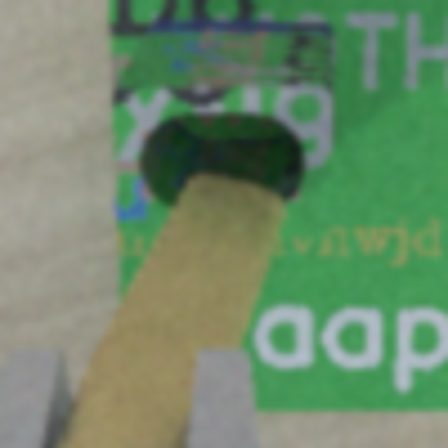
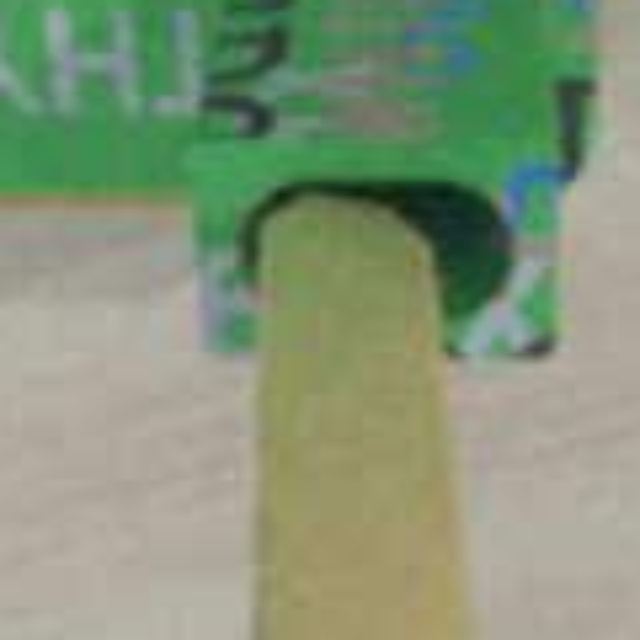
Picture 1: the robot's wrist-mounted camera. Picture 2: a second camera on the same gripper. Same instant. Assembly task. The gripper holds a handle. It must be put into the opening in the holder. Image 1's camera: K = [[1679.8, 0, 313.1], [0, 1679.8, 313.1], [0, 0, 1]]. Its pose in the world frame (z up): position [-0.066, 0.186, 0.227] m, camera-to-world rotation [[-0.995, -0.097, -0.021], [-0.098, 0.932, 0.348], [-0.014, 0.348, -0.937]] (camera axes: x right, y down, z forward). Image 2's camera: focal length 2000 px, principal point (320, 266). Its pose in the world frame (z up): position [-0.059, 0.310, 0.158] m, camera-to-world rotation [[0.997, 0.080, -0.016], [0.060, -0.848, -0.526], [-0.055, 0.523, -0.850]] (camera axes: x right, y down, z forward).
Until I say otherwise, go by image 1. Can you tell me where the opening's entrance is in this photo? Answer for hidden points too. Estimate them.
(222, 163)
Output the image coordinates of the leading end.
(239, 192)
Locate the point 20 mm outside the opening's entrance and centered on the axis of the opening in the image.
(210, 214)
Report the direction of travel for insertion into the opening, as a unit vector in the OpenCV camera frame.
[0.01, -0.35, 0.94]
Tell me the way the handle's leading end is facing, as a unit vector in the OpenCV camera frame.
[0.08, -0.34, 0.94]
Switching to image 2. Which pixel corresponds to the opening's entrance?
(375, 253)
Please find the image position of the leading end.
(345, 217)
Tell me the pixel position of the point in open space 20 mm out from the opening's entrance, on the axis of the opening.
(365, 423)
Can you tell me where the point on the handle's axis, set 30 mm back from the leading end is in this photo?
(358, 489)
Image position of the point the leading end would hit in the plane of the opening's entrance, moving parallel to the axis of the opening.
(345, 212)
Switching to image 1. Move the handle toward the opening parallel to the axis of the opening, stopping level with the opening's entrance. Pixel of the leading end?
(240, 190)
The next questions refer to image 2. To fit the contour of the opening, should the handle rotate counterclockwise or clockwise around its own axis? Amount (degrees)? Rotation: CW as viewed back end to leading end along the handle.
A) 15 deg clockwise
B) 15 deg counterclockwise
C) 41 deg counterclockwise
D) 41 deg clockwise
B
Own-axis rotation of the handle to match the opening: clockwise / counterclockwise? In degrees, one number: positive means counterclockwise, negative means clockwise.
15
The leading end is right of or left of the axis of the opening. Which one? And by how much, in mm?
Left, 2.3 mm
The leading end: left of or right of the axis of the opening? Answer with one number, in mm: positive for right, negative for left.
-2.3
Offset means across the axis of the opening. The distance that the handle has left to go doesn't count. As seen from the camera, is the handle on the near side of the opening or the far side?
near
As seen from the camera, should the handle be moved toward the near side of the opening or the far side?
far
